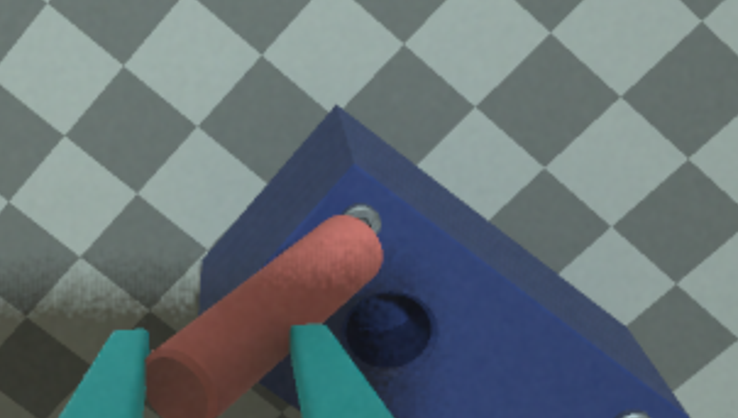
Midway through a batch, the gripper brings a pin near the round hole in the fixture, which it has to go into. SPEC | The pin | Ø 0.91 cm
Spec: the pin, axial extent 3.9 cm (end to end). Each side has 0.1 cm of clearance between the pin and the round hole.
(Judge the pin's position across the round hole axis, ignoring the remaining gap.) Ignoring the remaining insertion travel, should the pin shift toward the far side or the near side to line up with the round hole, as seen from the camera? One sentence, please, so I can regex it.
It should shift toward the far side.
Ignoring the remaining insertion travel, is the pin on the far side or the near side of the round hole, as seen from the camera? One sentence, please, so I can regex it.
It is on the near side.
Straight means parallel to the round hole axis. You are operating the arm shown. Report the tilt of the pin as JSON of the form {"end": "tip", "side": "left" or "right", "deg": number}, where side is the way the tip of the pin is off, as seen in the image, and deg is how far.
{"end": "tip", "side": "right", "deg": 31}
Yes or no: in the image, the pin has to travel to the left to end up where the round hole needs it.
No
